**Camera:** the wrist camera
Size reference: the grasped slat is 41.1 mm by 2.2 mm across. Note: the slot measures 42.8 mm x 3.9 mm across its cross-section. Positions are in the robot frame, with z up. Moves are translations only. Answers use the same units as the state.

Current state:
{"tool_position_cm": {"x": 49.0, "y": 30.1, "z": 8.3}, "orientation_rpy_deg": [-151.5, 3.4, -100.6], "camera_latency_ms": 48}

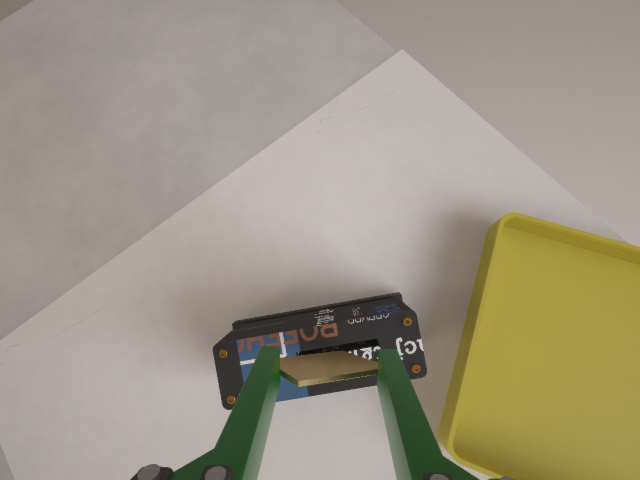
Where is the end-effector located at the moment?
{"x": 49.0, "y": 30.1, "z": 8.3}
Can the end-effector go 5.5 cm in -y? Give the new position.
{"x": 49.0, "y": 24.6, "z": 8.3}
